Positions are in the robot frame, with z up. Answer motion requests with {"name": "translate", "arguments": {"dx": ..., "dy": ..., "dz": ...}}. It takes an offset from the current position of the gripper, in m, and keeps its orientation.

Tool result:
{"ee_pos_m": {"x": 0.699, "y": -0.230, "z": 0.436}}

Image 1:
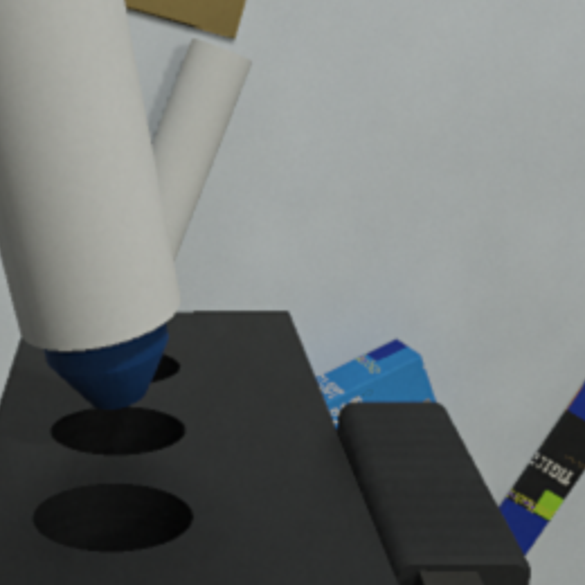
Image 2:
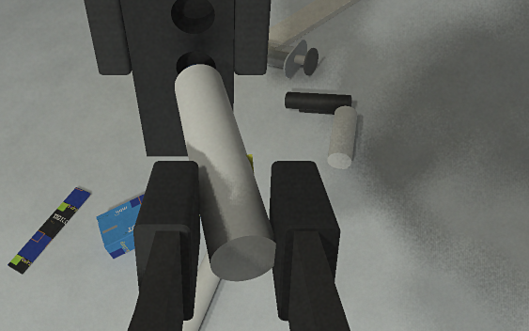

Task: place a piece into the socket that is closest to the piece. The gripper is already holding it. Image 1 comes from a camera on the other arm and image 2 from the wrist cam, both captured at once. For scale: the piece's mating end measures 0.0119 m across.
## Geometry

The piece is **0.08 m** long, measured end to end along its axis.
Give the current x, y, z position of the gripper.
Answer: {"x": 0.699, "y": -0.230, "z": 0.436}
